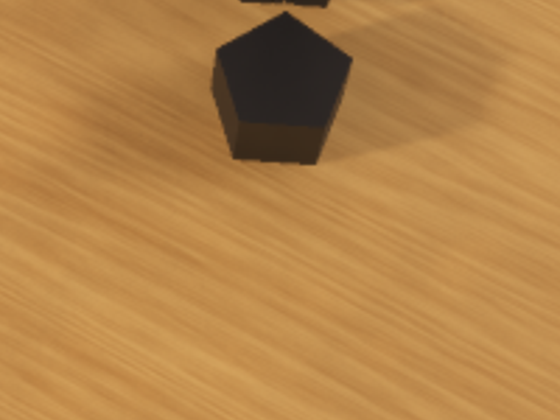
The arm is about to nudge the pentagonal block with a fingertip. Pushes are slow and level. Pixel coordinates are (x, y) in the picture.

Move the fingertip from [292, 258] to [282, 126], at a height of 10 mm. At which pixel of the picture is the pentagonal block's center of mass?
[280, 92]

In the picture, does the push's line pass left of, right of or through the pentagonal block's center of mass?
Through it

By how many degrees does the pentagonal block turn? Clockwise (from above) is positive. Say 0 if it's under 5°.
0
